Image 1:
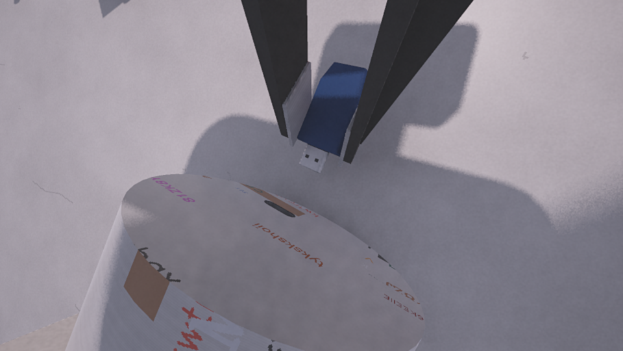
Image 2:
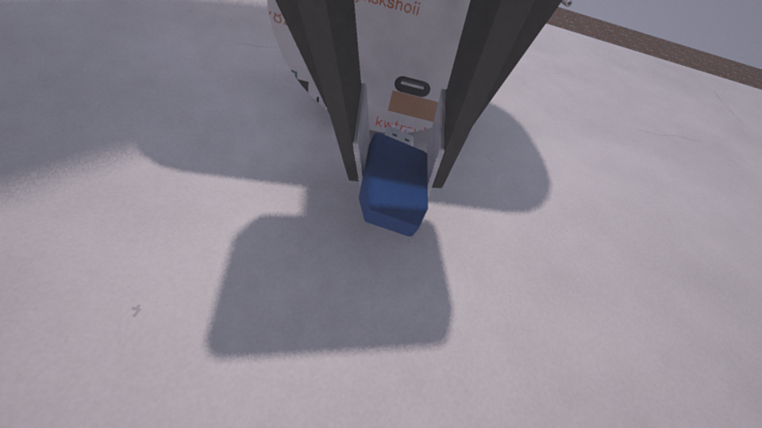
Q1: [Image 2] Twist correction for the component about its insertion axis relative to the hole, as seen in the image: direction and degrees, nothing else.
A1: counterclockwise 11°

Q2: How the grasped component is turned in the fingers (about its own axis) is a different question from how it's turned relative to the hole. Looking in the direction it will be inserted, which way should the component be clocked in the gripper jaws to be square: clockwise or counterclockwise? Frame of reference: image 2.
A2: Counterclockwise

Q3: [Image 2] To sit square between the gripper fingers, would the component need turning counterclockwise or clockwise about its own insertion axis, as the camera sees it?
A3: Counterclockwise

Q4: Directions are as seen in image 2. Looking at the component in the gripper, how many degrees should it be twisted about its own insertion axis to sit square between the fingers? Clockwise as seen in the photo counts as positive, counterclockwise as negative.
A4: -21°

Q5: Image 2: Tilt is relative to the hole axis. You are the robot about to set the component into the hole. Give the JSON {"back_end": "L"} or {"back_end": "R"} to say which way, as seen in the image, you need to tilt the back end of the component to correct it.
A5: {"back_end": "L"}

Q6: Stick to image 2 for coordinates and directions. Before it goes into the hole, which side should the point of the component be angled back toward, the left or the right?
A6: It should be angled back toward the right.

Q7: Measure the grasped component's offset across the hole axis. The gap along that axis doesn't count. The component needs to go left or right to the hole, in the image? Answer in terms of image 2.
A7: Right

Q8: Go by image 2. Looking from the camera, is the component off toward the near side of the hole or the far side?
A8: Far side
